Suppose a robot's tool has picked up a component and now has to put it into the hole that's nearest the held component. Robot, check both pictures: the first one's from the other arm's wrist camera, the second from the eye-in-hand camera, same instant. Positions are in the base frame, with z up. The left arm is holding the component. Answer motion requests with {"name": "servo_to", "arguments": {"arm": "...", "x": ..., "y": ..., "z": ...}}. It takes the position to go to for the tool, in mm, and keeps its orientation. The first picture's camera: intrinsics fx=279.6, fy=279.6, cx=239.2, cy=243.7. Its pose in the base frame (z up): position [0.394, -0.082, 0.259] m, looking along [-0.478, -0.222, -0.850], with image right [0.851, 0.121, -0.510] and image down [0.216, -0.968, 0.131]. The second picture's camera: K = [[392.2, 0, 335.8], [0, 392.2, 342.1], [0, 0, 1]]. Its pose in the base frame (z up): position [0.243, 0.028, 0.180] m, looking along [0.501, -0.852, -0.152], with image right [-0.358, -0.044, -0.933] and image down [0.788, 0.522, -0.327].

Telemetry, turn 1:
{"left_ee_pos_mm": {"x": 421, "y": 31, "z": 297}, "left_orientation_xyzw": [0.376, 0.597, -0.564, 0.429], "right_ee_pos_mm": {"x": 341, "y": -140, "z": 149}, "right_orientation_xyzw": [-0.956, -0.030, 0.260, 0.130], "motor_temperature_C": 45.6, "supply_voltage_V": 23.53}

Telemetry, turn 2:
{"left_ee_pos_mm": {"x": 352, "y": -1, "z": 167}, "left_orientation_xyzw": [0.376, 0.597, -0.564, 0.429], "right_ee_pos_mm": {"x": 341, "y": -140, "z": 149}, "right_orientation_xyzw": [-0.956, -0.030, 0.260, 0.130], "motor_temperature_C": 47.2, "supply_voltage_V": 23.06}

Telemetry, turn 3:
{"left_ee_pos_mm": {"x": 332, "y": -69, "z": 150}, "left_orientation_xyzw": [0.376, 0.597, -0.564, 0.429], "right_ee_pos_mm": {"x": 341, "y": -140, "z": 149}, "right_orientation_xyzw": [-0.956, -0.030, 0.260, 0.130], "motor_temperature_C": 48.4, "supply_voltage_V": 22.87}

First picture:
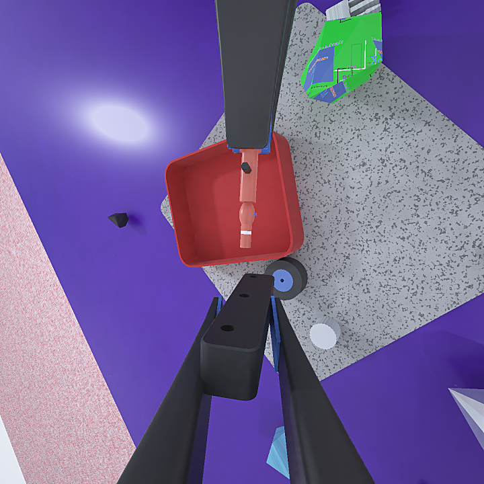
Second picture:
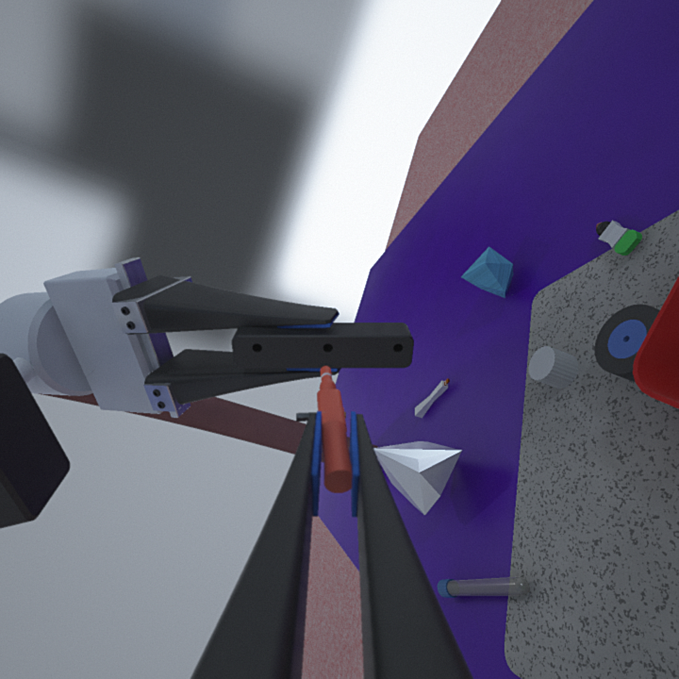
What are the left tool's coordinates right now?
{"x": 332, "y": -69, "z": 150}
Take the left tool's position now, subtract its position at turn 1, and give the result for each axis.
{"x": -89, "y": -100, "z": -147}
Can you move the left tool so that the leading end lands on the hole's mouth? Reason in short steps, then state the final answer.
Now at {"x": 332, "y": -69, "z": 150}
Move by {"x": 2, "y": -22, "z": 0}
x: 332 + 2 = 334
y: -69 - 22 = -91
z: 150 + 0 = 150
=> {"name": "servo_to", "arguments": {"arm": "left", "x": 334, "y": -91, "z": 150}}
